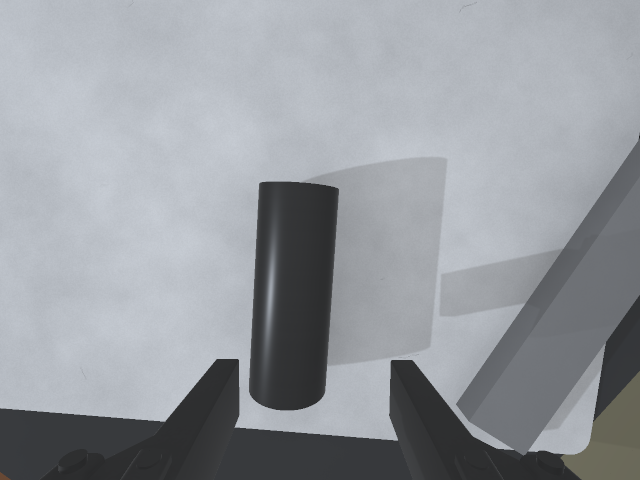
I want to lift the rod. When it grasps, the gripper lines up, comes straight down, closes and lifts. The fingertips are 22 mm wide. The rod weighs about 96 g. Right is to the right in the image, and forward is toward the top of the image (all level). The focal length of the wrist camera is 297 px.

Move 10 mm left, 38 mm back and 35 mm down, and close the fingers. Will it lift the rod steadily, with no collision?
No.

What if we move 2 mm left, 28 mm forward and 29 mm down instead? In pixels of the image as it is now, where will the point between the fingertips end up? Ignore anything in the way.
(311, 294)
